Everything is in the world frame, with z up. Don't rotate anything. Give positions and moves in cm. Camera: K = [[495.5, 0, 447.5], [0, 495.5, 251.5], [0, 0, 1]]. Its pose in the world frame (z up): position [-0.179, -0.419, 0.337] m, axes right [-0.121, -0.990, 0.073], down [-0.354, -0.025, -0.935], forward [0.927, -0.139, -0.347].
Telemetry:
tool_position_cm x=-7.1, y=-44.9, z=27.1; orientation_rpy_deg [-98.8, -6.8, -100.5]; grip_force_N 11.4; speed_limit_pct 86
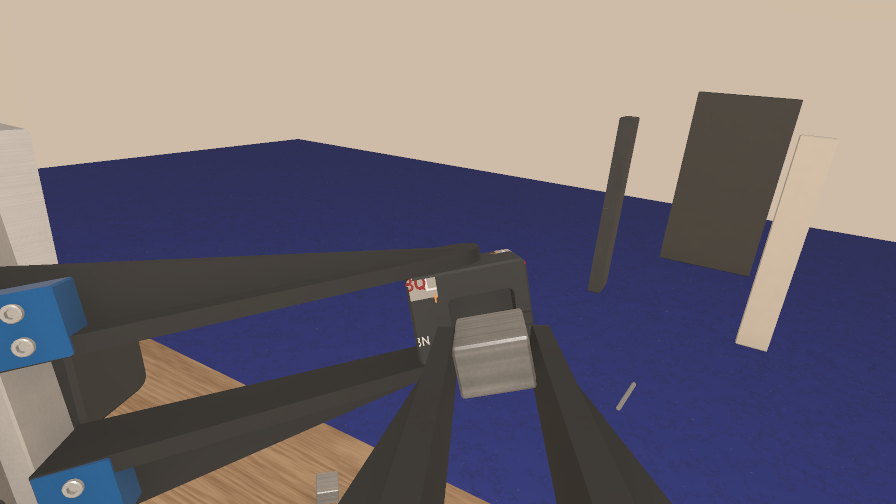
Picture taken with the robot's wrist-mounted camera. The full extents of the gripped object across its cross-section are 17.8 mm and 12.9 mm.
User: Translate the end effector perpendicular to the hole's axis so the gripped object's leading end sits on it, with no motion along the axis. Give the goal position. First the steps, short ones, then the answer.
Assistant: Now at x=-7.1, y=-44.9, z=27.1
Move by x=0.0, y=0.1, z=0.2
x: -7.1 + 0.0 = -7.1
y: -44.9 + 0.1 = -44.8
z: 27.1 + 0.2 = 27.3
Answer: x=-7.1, y=-44.8, z=27.3
